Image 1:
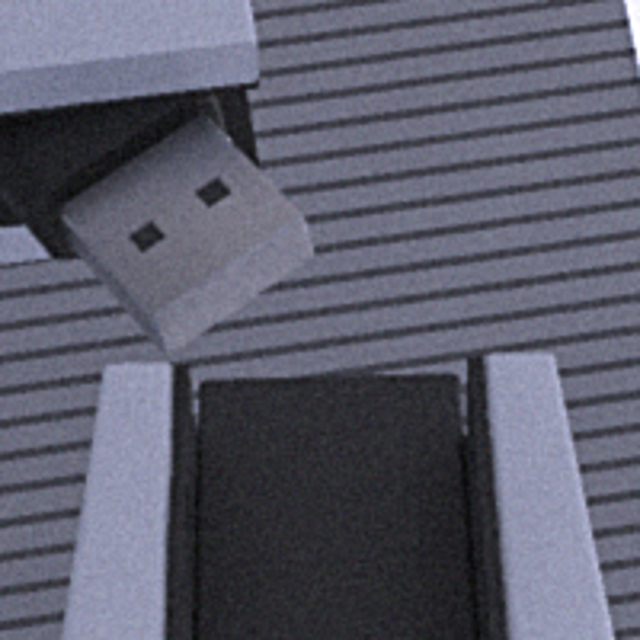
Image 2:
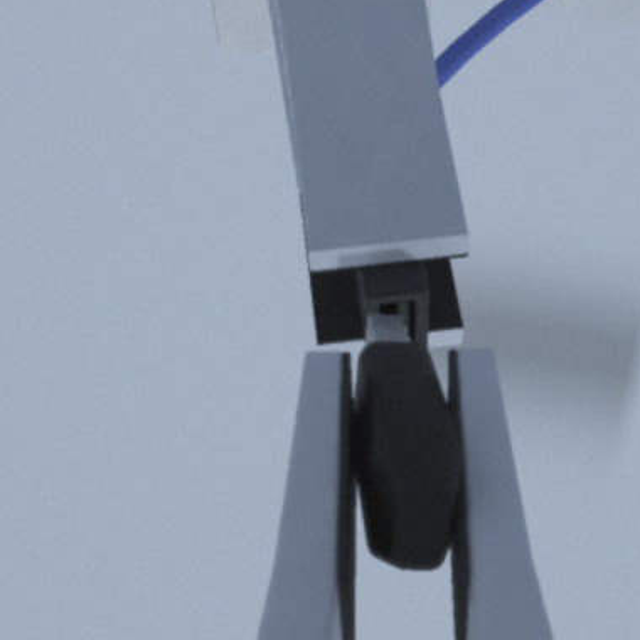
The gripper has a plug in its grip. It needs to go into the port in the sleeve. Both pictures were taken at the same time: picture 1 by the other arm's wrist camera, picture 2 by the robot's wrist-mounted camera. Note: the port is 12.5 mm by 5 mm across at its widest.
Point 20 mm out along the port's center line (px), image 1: [324, 186]
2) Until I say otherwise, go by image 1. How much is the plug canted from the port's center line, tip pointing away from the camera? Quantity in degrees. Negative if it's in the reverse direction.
-1
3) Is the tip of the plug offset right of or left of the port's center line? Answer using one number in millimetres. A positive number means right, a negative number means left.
-6
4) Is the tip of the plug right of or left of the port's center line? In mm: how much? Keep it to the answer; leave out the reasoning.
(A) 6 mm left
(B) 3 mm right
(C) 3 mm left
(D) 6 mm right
A
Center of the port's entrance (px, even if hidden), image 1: [330, 415]
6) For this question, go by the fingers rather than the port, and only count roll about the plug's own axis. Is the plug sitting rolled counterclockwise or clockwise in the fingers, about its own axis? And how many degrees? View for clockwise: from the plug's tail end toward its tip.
Clockwise, 7 deg
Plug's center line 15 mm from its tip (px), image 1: [113, 153]
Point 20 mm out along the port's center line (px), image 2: [419, 459]
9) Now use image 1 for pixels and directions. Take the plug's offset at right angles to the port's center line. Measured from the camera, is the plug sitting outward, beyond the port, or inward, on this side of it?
Inward
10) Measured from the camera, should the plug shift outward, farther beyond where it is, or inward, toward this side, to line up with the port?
Outward
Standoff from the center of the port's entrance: 8 mm
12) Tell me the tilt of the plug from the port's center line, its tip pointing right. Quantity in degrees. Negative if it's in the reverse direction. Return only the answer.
34
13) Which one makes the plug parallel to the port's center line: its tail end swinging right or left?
Right
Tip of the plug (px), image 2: [380, 357]
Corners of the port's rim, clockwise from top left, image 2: [378, 304], [416, 299], [415, 350], [379, 355]
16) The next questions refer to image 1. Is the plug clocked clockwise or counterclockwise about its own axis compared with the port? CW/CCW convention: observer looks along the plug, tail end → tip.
Clockwise
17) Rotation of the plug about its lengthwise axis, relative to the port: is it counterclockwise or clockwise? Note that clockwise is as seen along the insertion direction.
Clockwise
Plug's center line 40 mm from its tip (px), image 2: [419, 519]
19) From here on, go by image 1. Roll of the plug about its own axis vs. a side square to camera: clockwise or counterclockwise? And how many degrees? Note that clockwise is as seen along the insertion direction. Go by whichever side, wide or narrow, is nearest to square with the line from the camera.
Counterclockwise, 14 deg
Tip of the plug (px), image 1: [235, 287]
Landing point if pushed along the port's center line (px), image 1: [234, 385]
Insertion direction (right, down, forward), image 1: [0.02, 0.68, -0.73]
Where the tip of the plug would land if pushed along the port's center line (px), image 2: [373, 306]
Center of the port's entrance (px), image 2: [397, 328]
